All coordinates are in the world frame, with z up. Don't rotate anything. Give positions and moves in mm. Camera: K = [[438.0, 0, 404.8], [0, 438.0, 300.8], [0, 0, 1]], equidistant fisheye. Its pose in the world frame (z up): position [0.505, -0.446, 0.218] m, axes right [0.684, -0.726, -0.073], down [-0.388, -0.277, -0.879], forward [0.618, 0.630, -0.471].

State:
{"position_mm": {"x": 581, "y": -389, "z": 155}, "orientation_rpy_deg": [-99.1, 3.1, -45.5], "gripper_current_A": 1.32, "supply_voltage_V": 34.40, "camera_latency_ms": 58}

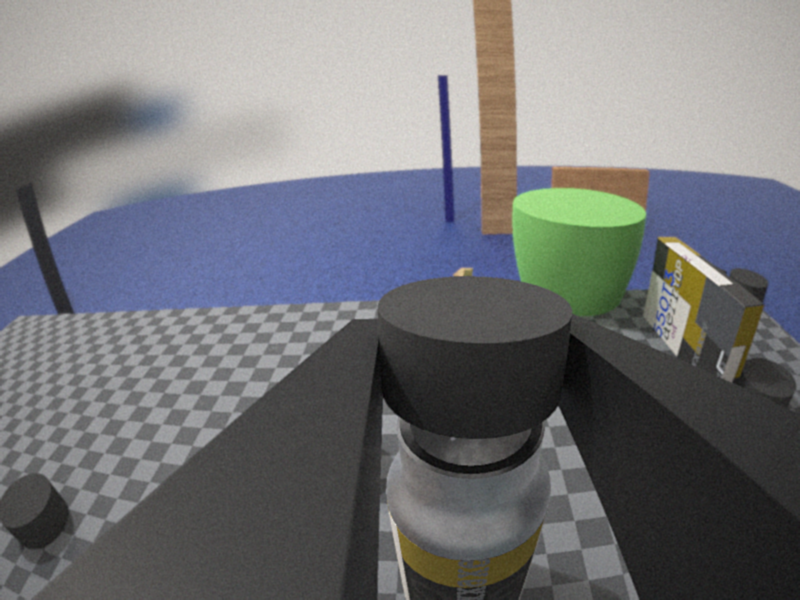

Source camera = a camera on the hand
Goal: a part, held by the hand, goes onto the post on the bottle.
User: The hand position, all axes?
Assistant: {"x": 581, "y": -389, "z": 155}
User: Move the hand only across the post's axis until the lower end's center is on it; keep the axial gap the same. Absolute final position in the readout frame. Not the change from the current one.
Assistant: {"x": 581, "y": -389, "z": 155}
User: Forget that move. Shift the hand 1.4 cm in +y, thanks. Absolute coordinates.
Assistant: {"x": 581, "y": -375, "z": 155}
